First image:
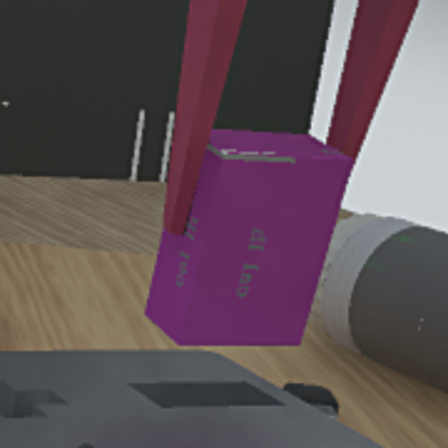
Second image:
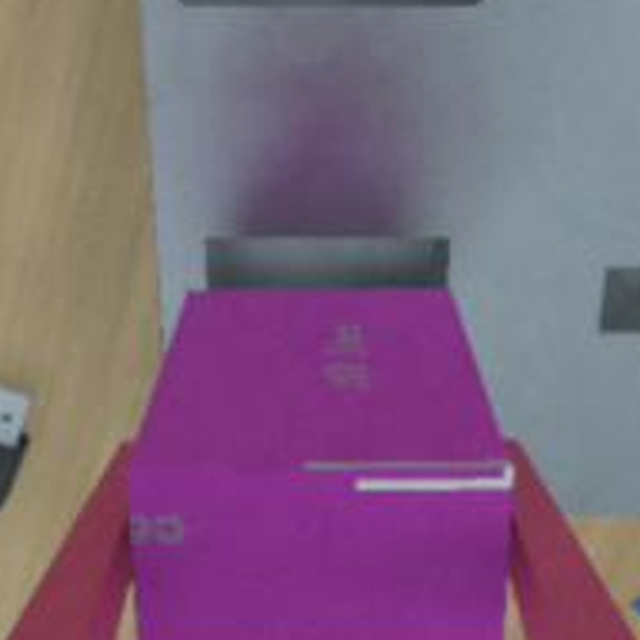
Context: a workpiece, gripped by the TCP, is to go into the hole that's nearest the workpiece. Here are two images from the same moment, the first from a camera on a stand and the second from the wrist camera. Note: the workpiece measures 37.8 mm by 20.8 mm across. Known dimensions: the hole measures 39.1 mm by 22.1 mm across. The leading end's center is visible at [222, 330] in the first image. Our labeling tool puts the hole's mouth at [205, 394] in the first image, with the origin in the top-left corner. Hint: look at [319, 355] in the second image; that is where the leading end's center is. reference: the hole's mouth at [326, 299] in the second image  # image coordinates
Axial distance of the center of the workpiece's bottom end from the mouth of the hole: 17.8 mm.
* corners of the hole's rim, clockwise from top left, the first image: [125, 383], [246, 381], [286, 405], [161, 407]
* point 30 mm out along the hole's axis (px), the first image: [225, 283]
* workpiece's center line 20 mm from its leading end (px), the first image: [240, 256]
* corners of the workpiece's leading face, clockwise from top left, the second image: [187, 289], [450, 288], [447, 420], [193, 421]
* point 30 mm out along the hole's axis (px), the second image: [328, 409]
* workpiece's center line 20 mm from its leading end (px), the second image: [319, 422]
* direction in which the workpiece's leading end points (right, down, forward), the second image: [0.01, -0.26, 0.97]
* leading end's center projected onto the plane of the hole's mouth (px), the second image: [319, 295]
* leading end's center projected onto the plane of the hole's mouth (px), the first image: [210, 394]
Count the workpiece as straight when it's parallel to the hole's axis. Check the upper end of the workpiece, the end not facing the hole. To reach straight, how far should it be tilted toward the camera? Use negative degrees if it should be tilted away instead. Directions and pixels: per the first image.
-7°
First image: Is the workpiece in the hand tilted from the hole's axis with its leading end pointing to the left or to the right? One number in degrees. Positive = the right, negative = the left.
-4
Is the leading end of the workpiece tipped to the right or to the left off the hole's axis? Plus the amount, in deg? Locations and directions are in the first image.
4° left
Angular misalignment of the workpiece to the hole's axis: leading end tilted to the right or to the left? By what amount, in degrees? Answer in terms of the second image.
0°
